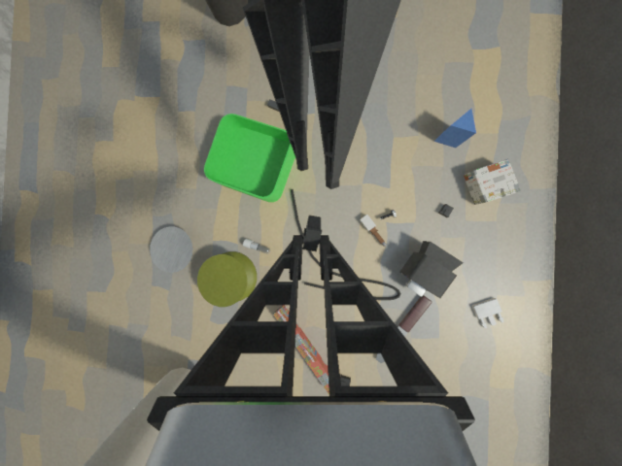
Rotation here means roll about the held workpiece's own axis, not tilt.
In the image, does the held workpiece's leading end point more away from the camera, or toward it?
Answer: away

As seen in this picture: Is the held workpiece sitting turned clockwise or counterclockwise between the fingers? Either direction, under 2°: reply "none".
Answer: clockwise
